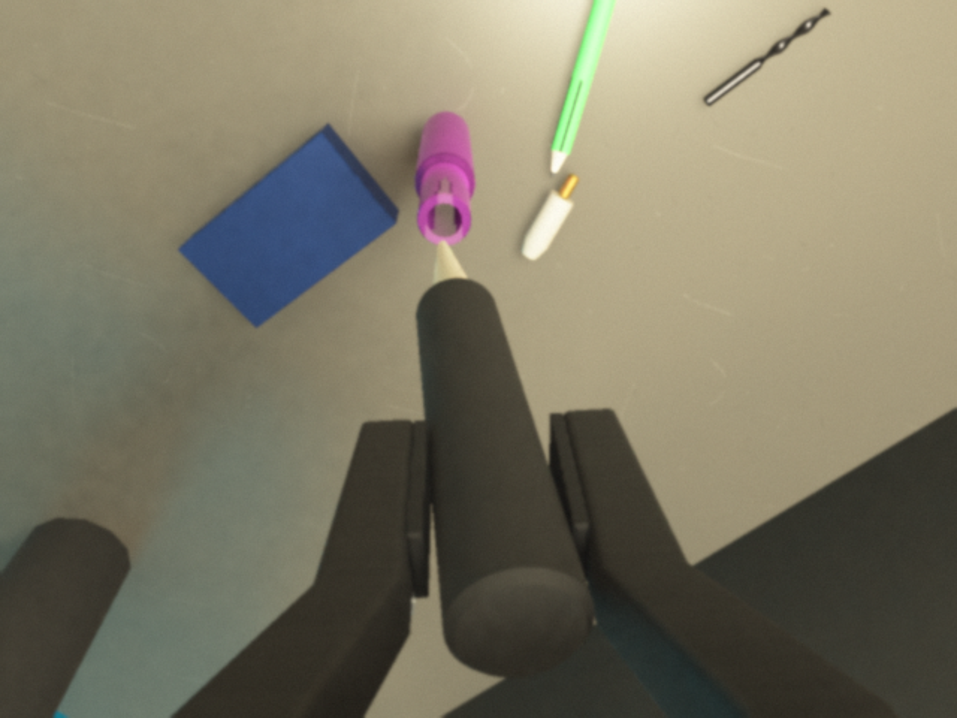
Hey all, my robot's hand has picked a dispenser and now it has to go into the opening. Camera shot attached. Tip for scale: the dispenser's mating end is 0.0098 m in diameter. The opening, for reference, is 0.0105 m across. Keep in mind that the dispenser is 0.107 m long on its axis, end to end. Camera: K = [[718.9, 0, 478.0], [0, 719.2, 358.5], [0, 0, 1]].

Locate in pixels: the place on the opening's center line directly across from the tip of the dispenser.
[442, 291]
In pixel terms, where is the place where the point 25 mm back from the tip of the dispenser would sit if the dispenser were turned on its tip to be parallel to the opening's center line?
[441, 289]
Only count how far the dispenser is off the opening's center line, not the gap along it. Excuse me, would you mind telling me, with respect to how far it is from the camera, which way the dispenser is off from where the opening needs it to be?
Too near the camera
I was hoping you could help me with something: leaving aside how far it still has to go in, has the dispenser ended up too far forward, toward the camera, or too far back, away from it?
forward
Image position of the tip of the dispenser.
[442, 244]
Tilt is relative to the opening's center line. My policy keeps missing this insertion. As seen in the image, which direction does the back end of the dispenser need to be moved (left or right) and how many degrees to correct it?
Left, 4.4 degrees
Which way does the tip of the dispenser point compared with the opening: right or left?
Left
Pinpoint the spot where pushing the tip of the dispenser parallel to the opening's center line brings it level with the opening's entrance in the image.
[444, 182]
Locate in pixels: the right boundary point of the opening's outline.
[462, 221]
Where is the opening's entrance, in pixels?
[444, 220]
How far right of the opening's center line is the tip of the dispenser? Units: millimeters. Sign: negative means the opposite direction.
-0.3
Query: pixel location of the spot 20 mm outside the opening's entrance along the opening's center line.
[443, 243]
